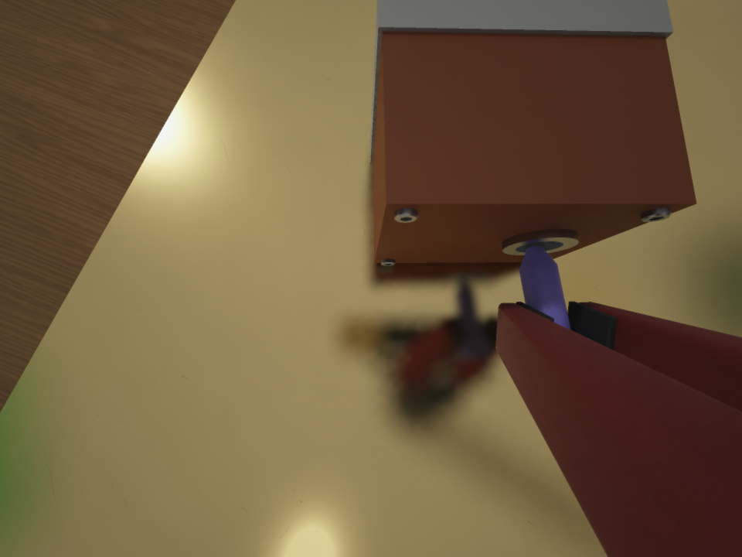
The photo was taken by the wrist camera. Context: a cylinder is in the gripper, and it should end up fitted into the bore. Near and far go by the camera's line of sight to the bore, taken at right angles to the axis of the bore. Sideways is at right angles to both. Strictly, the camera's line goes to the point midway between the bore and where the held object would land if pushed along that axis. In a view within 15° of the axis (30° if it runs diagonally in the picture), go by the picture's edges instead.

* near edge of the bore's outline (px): [538, 242]
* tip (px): [533, 247]

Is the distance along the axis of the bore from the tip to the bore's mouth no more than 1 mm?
yes
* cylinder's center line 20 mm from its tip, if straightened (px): [539, 308]
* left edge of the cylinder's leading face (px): [526, 249]
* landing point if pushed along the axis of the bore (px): [533, 246]

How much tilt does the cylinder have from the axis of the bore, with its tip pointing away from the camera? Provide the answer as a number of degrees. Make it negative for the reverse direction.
-2.9

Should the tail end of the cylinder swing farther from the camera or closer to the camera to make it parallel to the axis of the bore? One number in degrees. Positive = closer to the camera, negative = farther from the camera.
2.9
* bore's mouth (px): [538, 247]

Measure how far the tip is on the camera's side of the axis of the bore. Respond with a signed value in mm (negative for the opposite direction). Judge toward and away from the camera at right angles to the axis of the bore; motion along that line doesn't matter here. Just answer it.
2.0

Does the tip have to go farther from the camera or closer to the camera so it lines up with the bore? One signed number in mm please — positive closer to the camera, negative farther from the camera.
-2.0

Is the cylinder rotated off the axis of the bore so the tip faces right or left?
left

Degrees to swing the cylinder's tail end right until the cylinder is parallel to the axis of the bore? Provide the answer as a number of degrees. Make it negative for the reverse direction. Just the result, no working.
-4.8
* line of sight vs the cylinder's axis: 79.9°
